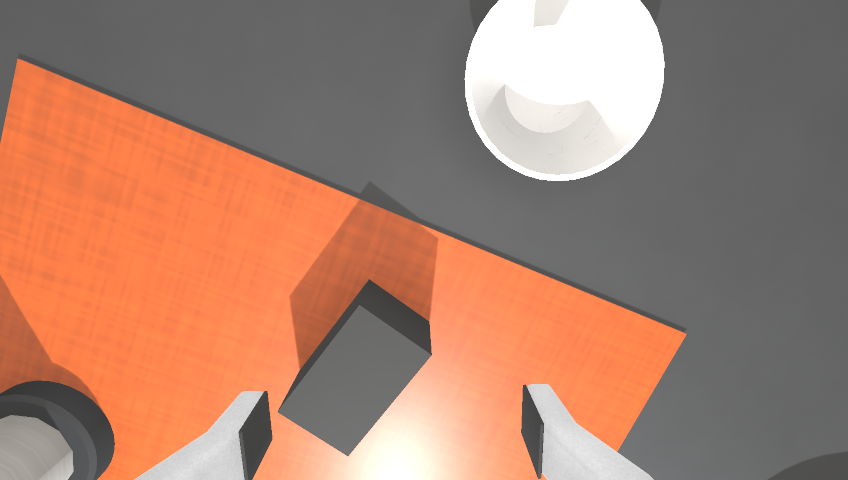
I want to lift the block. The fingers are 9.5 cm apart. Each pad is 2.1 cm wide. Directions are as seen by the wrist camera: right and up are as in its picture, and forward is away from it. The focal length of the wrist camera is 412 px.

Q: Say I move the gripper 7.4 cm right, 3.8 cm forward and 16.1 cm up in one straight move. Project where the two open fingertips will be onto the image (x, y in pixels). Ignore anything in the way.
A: (458, 37) and (659, 34)

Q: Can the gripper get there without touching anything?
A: Yes.
